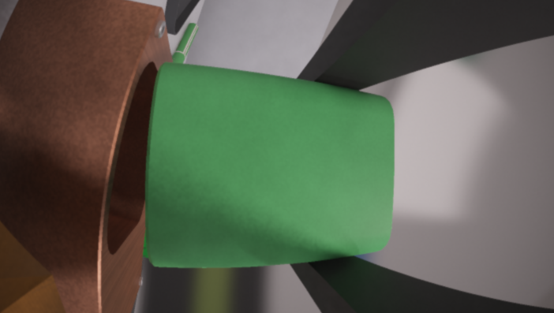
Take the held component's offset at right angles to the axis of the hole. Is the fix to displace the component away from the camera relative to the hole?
Yes
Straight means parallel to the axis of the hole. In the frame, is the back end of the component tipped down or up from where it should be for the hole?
up
